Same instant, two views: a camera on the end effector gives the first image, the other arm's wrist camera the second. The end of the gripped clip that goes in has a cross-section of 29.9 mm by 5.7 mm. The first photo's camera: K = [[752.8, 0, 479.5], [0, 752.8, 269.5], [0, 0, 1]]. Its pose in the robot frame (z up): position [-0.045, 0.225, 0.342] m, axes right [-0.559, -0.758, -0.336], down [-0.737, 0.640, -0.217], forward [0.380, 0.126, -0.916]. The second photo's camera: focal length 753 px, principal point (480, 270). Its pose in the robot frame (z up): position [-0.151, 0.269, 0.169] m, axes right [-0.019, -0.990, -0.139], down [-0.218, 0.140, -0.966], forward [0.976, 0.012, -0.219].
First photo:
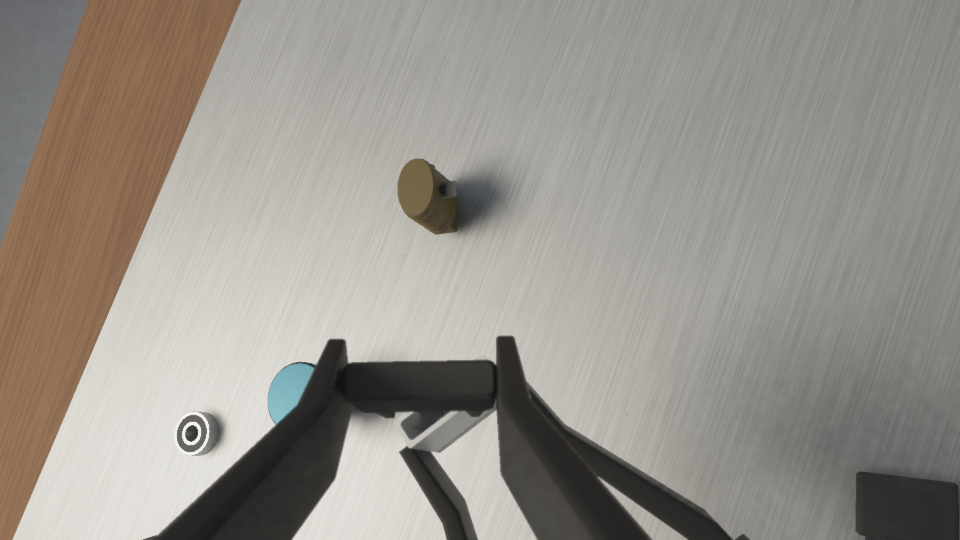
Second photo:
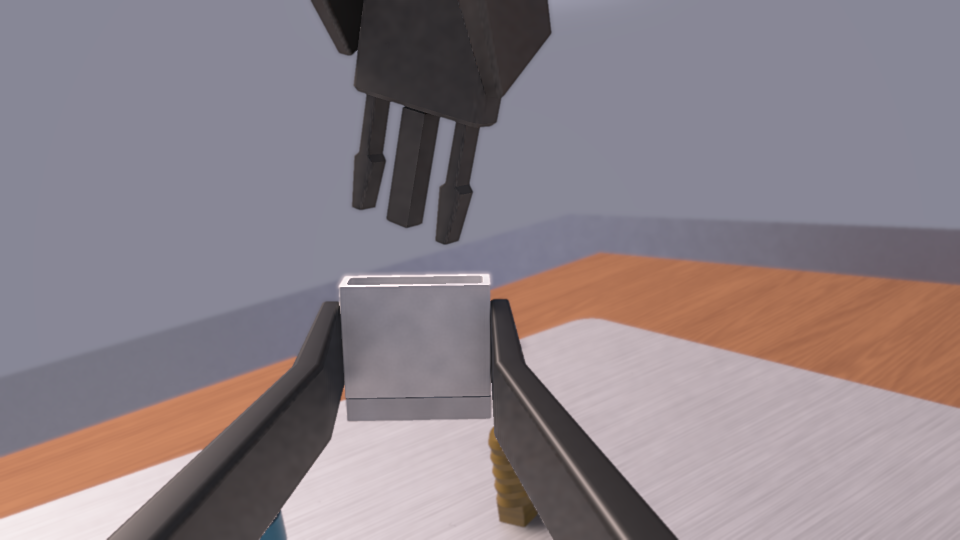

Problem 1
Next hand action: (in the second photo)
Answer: Tilt the gripped clip's back end 10.4° to the left and 7.6° further from the camera, pivoting on its leading end. Roll it 34.3° anticlockwise, as seen from its back end. Move the gripped clip 2.2 mm to the right and 2.4 mm further from the camera. Then guide it straight in.
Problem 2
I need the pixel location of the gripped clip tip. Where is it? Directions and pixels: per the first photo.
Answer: (432, 407)
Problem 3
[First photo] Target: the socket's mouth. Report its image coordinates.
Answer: (445, 401)
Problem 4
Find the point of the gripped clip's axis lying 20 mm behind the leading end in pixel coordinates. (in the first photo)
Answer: (428, 397)
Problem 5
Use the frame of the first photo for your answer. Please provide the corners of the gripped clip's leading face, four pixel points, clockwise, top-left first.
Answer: (384, 398), (480, 396), (480, 416), (384, 418)
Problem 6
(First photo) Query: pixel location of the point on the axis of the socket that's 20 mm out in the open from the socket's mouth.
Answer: (426, 393)
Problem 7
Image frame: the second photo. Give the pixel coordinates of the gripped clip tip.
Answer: (404, 223)
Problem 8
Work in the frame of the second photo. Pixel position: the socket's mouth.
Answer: (415, 280)
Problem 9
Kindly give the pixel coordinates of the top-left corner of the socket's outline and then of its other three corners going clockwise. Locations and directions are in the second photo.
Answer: (350, 277), (483, 275), (483, 283), (345, 285)
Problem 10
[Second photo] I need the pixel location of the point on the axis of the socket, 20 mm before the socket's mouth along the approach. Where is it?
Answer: (412, 193)
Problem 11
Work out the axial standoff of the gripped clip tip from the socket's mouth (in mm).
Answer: 13.8 mm
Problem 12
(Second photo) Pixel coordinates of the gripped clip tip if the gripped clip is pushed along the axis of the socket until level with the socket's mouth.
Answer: (406, 283)
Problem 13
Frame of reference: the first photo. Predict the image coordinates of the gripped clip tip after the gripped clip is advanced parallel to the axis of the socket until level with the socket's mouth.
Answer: (445, 412)
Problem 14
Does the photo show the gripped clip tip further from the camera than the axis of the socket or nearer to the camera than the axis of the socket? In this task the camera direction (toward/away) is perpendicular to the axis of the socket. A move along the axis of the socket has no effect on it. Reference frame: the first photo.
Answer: Nearer
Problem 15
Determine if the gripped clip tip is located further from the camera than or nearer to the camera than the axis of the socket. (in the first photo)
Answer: Nearer
